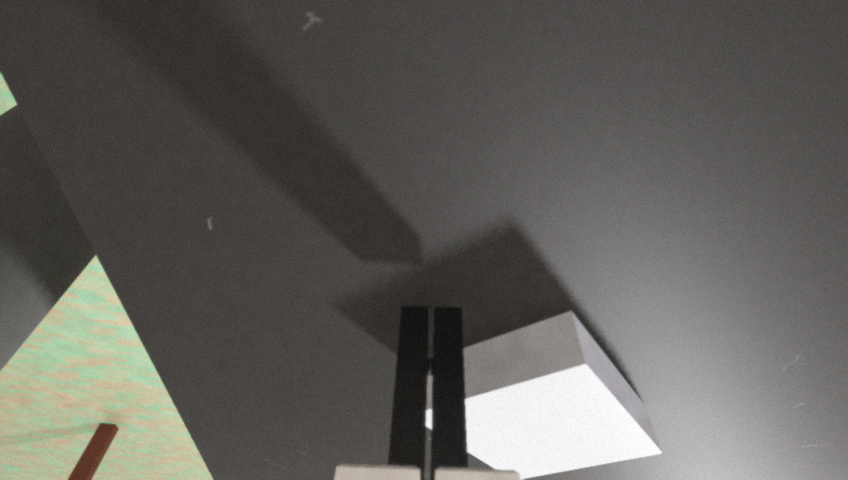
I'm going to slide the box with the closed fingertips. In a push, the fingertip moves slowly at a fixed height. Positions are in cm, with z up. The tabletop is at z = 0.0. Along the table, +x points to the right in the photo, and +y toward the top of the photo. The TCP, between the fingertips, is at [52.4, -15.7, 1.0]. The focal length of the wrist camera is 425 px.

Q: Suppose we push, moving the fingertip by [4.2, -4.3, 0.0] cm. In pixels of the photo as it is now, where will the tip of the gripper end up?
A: [538, 383]

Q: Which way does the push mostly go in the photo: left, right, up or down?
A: right

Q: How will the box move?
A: It slides, and turns clockwise by about 15° (seen from above).
